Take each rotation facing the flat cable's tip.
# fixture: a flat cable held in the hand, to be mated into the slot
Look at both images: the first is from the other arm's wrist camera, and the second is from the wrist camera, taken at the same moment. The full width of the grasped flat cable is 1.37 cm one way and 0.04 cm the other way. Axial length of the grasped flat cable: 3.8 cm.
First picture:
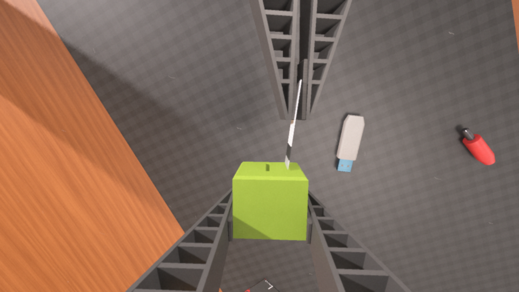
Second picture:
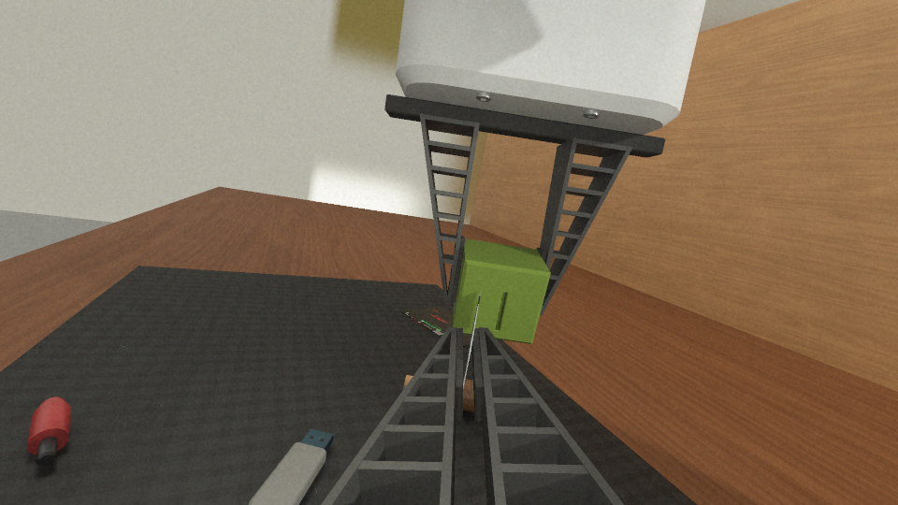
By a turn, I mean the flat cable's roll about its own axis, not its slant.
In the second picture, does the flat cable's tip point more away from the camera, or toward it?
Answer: Away
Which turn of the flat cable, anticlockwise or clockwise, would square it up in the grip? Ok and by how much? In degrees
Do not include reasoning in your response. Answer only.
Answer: 10 degrees clockwise
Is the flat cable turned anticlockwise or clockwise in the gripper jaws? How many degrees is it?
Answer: 10 degrees anticlockwise
